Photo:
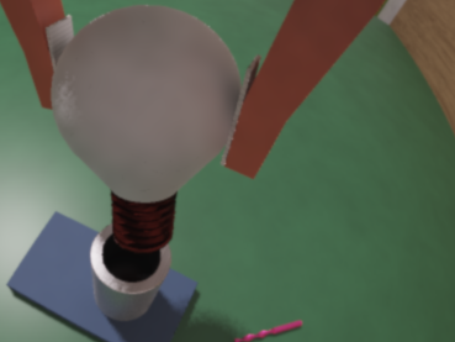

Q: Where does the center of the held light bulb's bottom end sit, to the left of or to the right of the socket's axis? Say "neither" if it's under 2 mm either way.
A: Right

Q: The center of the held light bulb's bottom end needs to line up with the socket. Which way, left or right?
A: Left

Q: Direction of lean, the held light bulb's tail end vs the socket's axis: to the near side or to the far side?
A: Far side

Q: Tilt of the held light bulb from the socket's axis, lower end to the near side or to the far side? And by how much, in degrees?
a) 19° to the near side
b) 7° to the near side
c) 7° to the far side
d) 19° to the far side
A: a

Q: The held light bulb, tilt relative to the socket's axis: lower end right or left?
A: Right

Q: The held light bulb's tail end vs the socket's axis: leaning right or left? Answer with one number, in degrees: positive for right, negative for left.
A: -9

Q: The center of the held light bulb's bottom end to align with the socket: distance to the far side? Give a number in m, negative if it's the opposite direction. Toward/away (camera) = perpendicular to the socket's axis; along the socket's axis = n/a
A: -0.0045

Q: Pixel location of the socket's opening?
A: (131, 254)

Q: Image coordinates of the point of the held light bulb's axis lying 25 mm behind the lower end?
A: (143, 184)

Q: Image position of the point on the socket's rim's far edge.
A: (137, 228)

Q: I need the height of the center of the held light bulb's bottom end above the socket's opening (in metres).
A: 0.0139

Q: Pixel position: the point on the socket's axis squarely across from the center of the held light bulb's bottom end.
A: (134, 241)

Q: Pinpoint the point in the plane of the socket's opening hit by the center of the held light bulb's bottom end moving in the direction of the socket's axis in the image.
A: (139, 247)
